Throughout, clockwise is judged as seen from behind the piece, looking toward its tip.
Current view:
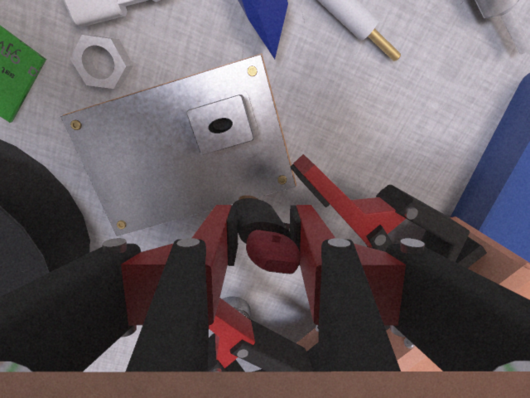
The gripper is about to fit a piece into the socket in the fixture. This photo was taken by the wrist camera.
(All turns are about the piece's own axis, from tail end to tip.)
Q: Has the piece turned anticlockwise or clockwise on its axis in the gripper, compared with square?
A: Clockwise
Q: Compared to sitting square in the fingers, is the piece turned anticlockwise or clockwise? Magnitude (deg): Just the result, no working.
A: Clockwise, 12°
